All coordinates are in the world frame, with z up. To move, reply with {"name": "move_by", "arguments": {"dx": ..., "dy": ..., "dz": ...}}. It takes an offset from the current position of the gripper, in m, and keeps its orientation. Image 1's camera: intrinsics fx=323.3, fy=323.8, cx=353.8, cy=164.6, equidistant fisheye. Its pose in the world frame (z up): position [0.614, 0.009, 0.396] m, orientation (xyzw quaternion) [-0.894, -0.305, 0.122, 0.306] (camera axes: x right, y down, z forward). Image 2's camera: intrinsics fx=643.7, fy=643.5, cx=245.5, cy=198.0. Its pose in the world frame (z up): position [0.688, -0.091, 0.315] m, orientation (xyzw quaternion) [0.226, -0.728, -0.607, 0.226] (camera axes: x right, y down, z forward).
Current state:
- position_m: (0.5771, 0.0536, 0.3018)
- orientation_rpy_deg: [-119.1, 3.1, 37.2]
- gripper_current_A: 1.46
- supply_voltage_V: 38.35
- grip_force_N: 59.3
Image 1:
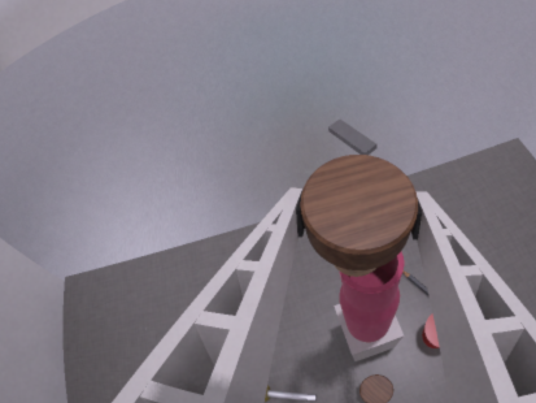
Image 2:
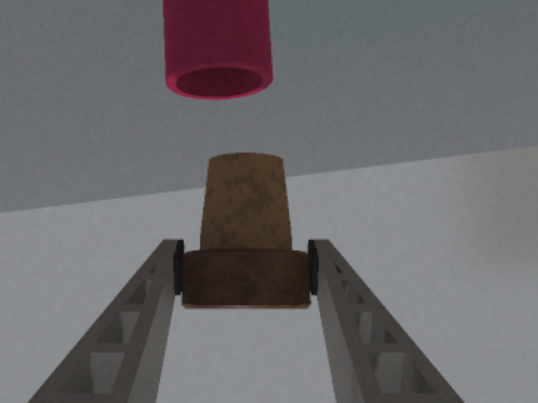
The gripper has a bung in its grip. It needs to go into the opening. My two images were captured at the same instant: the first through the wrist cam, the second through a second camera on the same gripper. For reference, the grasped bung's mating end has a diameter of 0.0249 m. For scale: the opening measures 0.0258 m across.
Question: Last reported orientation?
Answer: [-119.1, 3.1, 37.2]

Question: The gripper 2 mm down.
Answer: {"name": "move_by", "arguments": {"dx": 0.0000, "dy": 0.0000, "dz": -0.0020}}
